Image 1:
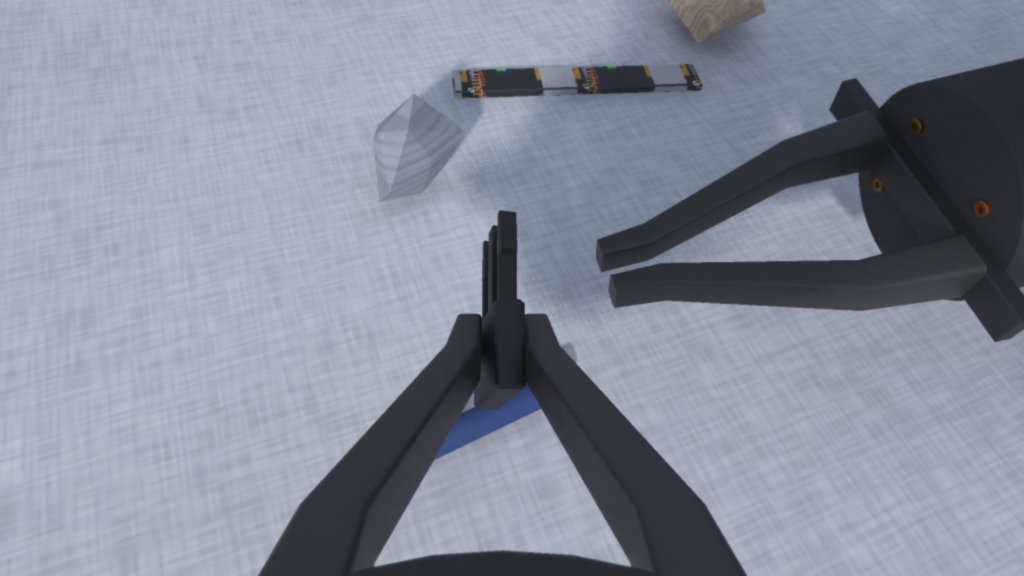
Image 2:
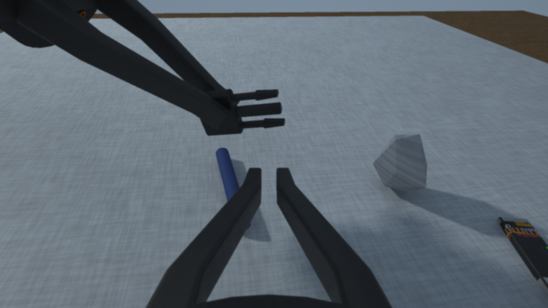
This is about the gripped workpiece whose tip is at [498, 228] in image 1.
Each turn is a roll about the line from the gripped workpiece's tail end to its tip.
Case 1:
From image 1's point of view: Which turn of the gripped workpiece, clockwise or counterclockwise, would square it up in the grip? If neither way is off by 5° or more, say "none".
counterclockwise
